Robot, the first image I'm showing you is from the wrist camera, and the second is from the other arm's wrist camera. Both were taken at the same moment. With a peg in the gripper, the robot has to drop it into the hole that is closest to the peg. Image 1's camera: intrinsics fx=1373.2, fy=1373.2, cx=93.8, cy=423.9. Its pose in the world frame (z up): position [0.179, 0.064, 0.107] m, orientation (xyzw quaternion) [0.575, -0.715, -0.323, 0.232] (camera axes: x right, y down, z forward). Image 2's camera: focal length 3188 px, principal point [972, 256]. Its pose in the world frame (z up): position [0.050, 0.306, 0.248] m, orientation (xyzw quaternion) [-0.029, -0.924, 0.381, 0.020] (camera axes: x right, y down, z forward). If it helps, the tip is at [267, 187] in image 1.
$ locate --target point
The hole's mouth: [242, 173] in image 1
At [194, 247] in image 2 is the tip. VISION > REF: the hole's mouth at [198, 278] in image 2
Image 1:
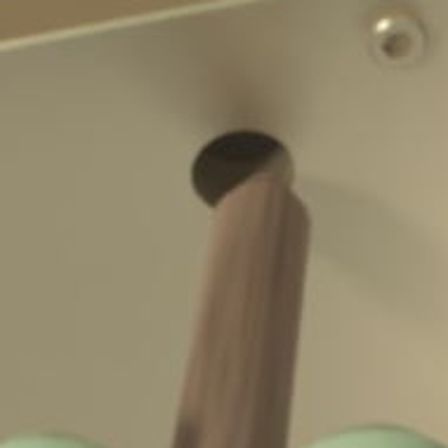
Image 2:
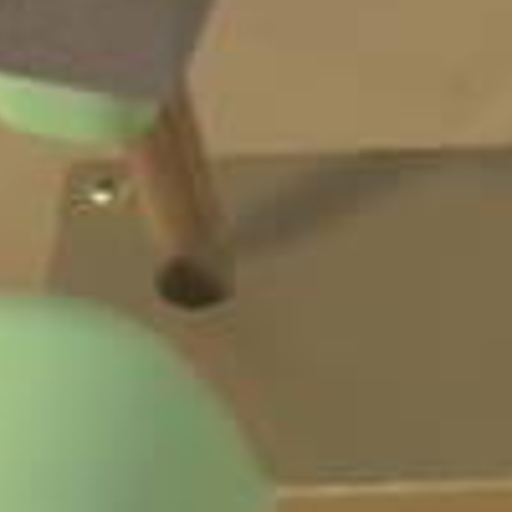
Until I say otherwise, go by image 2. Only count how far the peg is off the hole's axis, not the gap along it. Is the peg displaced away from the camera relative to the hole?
Yes

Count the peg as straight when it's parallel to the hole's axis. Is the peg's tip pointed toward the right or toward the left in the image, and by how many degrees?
Toward the right, 2°

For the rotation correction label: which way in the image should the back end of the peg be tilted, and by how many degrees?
Right, 2°

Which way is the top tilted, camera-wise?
Toward the camera.

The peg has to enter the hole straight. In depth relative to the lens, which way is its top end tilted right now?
Toward the lens
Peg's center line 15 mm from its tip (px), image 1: [248, 312]
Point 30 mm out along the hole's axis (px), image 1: [258, 439]
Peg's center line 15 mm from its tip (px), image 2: [167, 156]
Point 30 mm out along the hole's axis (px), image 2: [148, 59]
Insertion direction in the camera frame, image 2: [-0.01, 0.70, 0.71]
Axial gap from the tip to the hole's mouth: 0.25 cm
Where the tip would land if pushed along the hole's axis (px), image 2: [198, 265]
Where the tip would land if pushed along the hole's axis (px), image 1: [265, 168]
